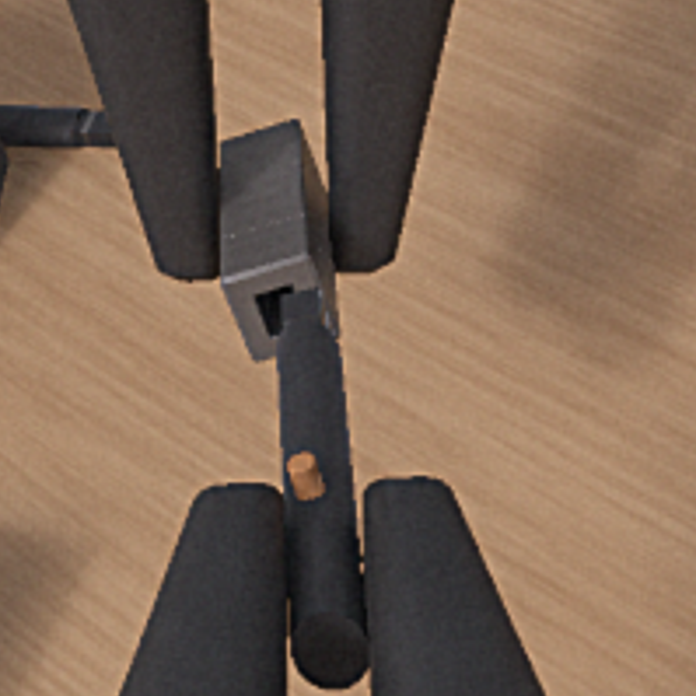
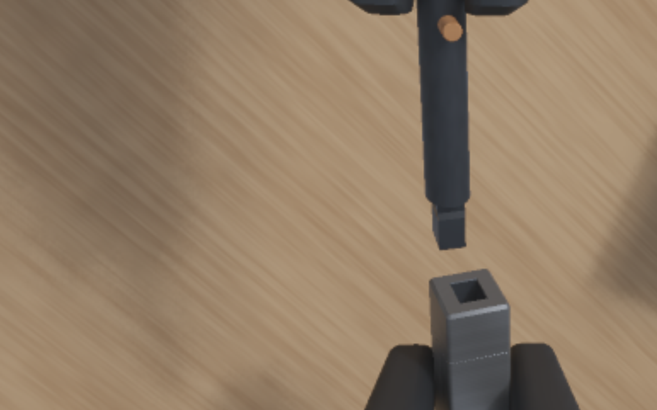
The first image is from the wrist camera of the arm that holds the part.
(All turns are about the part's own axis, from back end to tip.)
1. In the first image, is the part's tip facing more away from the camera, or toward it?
Away

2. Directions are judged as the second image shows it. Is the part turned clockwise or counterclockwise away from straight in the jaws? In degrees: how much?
12° counterclockwise

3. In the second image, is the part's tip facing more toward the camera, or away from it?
Away
